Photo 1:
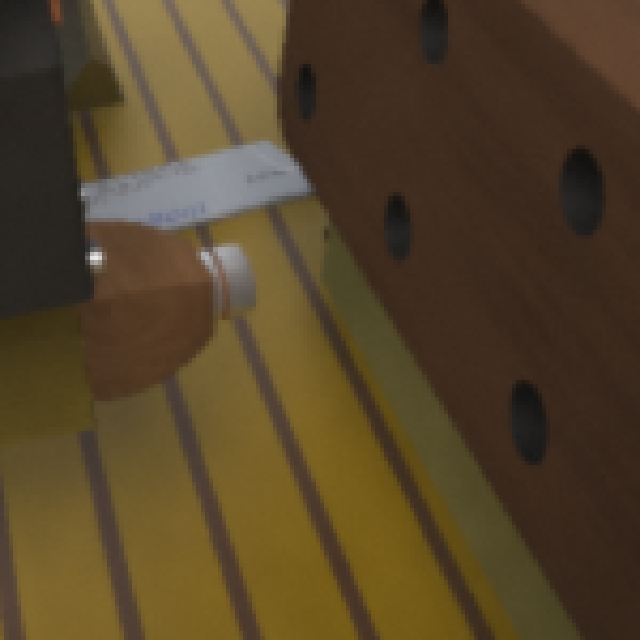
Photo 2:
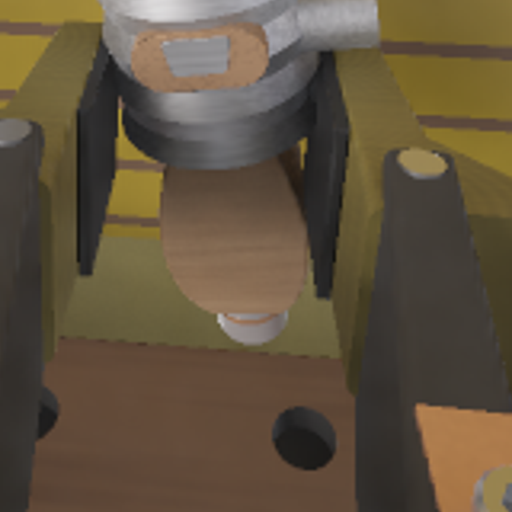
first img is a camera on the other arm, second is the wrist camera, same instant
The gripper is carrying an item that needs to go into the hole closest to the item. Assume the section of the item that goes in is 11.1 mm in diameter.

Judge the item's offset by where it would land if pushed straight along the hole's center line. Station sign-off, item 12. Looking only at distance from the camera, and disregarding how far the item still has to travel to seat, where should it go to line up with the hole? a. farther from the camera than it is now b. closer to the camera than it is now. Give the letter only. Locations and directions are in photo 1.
a
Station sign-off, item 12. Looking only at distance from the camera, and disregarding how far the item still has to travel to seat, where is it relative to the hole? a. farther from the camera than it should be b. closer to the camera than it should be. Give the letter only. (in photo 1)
b
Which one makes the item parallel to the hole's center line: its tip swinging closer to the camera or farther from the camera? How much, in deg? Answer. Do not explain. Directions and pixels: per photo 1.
Closer, 3.4°
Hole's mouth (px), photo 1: [397, 228]
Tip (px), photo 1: [242, 278]
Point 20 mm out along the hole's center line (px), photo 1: [281, 230]
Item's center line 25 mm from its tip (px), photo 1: [91, 309]
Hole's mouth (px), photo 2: [304, 437]
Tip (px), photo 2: [253, 317]
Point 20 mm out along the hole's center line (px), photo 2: [311, 369]
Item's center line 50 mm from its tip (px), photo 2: [213, 57]
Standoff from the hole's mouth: 29 mm
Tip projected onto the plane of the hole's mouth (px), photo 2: [249, 418]
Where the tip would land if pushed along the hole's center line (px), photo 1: [416, 274]
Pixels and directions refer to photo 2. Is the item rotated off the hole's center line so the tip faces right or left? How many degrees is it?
Right, 8.3°
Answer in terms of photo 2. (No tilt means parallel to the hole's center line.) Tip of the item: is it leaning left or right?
Right.
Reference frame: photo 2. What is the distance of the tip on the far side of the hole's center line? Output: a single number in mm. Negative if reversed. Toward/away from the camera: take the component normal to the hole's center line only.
2
